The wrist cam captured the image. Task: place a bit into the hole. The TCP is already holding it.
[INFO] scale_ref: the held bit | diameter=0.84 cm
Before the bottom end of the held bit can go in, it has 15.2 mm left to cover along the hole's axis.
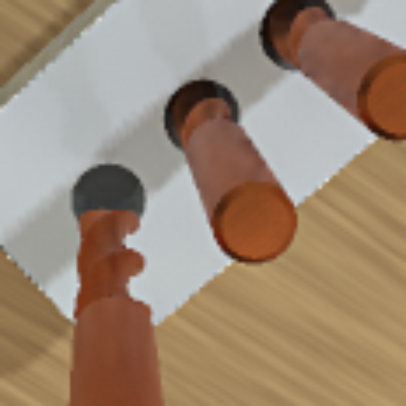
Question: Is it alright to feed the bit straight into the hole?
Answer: Yes. It's lined up and straight, so slide it straight in.
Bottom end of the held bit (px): [109, 222]
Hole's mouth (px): [108, 200]
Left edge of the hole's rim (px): [71, 200]
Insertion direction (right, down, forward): [0.01, -0.30, 0.95]
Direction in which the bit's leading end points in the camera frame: [0.01, -0.30, 0.95]
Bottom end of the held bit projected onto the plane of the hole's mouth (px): [108, 199]
